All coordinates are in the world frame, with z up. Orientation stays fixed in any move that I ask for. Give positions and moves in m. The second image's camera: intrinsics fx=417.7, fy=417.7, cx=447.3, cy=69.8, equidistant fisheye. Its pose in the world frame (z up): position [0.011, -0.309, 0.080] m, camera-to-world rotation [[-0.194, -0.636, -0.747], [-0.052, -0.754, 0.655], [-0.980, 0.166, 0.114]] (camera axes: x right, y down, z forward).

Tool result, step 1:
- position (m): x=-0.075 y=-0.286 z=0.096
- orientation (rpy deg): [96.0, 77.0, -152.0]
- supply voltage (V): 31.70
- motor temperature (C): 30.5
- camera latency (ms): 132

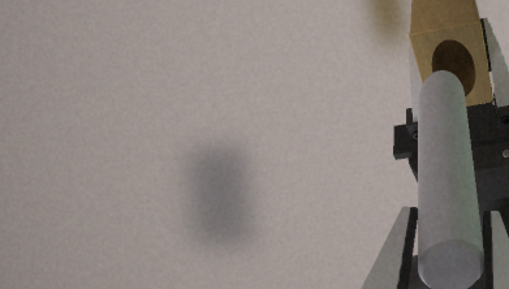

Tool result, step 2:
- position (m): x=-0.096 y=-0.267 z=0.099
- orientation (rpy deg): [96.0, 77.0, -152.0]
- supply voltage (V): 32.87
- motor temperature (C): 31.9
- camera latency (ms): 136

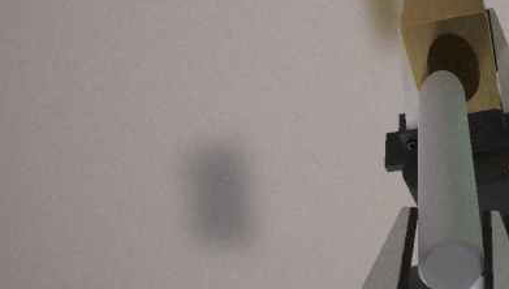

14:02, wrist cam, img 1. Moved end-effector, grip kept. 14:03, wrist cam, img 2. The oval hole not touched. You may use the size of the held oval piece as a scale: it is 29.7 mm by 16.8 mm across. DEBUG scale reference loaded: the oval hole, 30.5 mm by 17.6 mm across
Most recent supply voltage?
32.87 V

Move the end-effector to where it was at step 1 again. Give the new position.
x=-0.075 y=-0.286 z=0.096

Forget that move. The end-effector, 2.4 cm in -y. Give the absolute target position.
x=-0.096 y=-0.291 z=0.099
